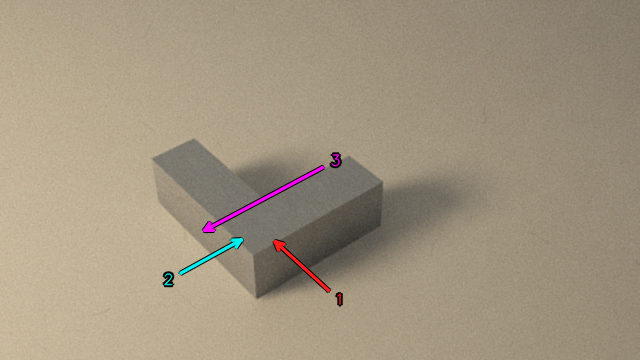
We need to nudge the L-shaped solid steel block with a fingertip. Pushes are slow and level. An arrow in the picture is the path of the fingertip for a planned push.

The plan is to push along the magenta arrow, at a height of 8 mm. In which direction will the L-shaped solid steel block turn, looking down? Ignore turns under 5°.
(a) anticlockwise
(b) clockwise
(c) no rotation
a
